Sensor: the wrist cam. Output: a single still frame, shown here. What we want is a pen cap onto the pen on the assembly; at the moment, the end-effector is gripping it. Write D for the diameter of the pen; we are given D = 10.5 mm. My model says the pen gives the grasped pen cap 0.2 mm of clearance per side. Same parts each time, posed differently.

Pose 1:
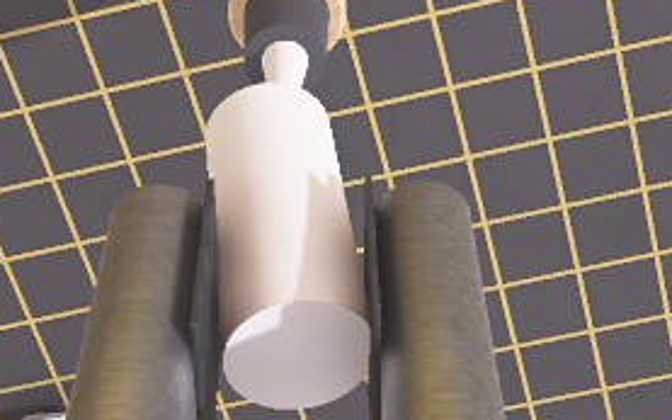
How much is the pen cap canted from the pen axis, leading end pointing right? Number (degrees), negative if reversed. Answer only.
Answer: -7

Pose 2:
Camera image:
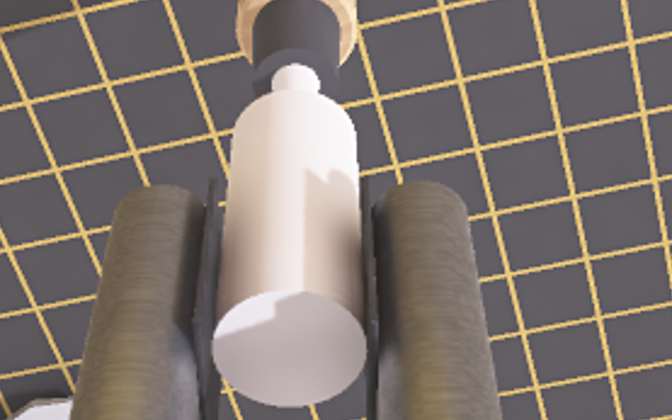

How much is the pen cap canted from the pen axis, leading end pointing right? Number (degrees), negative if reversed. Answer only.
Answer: 0

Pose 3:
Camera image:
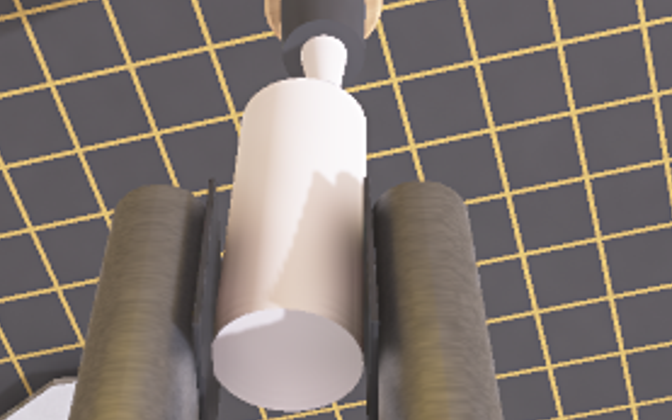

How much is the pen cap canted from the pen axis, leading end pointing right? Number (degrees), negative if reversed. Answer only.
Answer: +2

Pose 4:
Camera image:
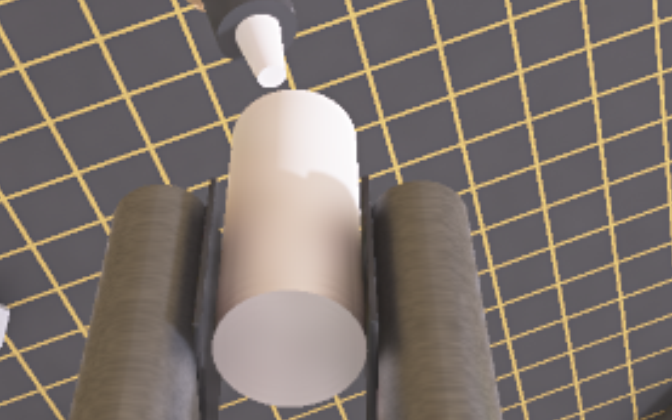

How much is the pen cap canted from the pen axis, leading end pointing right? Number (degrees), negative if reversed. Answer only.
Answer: +11

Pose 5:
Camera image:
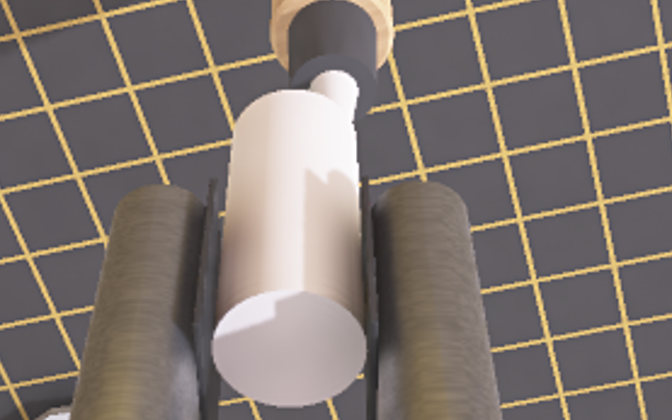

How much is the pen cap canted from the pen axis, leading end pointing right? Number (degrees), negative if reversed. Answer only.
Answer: 0

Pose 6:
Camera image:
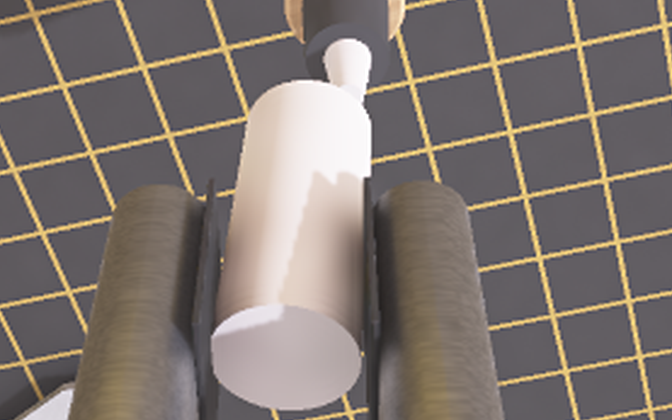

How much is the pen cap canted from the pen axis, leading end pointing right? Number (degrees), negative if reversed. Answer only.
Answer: +4

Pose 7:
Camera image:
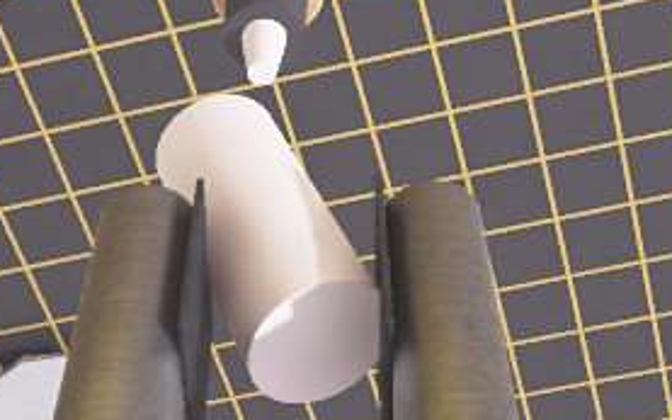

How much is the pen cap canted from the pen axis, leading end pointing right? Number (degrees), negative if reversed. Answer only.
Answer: -21

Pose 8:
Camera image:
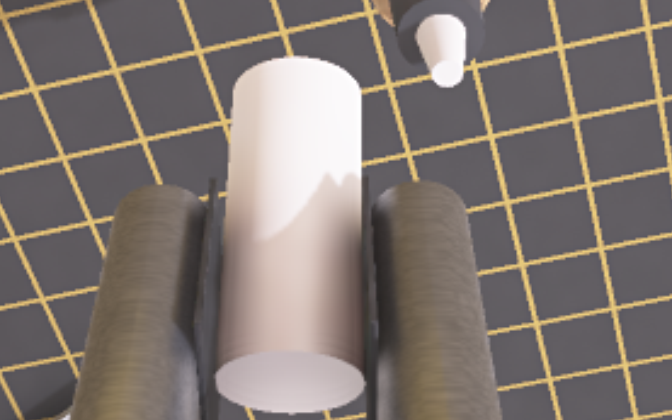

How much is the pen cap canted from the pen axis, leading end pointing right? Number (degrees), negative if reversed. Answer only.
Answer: +3
